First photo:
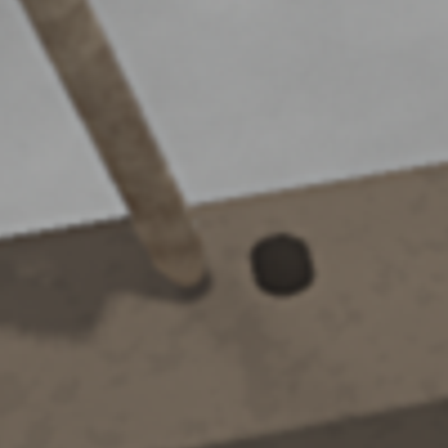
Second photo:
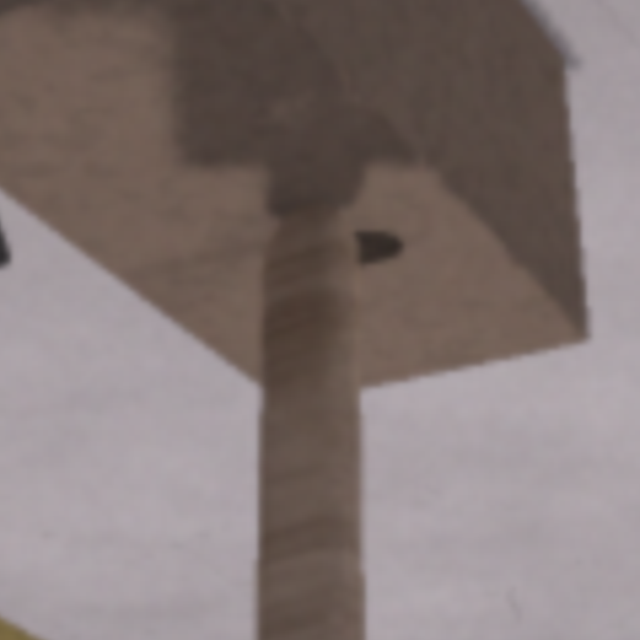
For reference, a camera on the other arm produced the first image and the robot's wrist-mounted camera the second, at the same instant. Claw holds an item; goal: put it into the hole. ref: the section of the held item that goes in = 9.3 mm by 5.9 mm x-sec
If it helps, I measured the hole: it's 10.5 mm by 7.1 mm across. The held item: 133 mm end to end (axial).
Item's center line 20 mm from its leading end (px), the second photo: (310, 392)
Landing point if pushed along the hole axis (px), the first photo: (190, 277)
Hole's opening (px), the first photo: (281, 264)
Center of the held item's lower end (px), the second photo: (310, 218)
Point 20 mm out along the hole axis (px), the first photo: (266, 133)

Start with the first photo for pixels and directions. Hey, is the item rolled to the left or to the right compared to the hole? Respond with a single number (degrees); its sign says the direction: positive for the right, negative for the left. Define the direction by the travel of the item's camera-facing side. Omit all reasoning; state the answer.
4
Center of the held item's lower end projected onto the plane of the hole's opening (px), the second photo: (310, 205)

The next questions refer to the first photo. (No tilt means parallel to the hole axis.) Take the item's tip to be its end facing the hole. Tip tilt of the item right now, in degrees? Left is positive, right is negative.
-13°
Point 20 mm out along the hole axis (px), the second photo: (358, 441)
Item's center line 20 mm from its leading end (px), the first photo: (122, 137)
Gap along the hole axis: 1 mm
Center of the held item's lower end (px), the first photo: (188, 268)

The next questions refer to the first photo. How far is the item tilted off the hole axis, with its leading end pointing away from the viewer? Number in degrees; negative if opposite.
-4
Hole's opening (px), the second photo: (351, 250)

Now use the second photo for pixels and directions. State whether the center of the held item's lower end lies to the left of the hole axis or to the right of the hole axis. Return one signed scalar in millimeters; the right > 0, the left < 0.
-4

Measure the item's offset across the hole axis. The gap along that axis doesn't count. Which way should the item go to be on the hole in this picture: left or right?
right
